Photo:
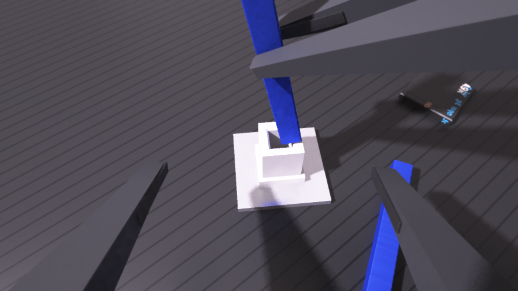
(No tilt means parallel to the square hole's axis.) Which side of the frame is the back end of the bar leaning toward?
Left

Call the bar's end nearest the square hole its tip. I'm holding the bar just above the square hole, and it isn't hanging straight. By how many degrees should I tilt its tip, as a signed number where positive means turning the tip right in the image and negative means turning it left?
-12°

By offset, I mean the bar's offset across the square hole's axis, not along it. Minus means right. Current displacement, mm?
-4.7 mm

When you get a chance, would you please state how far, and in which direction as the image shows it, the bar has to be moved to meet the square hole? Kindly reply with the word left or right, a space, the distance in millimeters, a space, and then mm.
left 4.7 mm

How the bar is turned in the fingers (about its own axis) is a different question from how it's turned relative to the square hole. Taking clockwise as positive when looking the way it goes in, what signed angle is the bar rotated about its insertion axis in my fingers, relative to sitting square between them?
-17°

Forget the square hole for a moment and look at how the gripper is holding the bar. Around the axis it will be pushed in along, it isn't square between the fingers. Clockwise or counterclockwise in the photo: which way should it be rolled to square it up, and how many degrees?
clockwise, 17 degrees

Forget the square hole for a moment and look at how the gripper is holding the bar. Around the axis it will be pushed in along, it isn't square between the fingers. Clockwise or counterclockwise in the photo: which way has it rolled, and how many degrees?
counterclockwise, 17 degrees

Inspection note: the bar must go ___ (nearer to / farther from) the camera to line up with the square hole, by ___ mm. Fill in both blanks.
Nearer to, 1.1 mm
